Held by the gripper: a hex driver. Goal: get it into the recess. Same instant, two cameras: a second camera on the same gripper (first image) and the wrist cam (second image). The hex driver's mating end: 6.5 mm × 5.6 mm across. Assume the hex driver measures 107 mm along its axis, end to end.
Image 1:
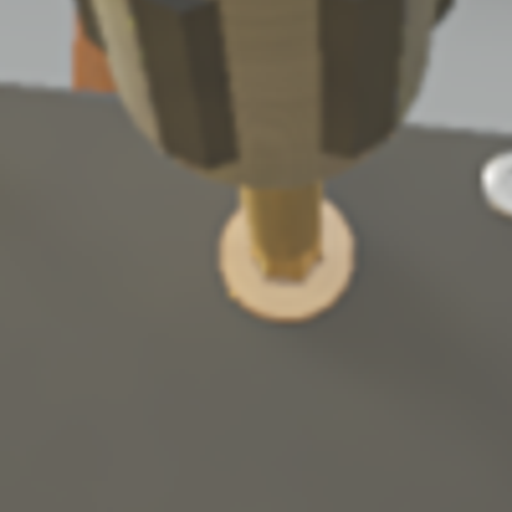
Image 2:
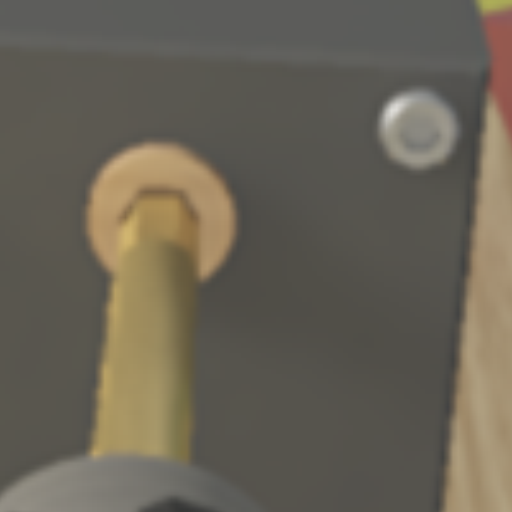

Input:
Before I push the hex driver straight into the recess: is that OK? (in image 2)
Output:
Not yet. Roll the hex driver 3° clockwise, as seen from its tail end. Then guide it straight in.
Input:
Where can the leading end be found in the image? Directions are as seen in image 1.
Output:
(286, 250)
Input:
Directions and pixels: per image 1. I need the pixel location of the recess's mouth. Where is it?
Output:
(286, 253)
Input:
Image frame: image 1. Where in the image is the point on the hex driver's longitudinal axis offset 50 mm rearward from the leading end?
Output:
(274, 89)
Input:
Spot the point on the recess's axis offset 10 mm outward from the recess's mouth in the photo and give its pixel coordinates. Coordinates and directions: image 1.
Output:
(284, 227)
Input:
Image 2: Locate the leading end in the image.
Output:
(160, 229)
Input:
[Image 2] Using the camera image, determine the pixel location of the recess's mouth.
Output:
(161, 222)
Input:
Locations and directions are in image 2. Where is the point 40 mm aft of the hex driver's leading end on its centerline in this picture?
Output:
(142, 446)
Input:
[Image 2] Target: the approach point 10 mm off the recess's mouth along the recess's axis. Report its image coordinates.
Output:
(157, 269)
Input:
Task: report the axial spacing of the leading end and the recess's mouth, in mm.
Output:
1 mm
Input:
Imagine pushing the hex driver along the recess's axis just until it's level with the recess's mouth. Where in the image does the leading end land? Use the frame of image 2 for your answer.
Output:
(161, 223)
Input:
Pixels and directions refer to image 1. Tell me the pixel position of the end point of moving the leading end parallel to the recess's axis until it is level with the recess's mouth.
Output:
(287, 254)
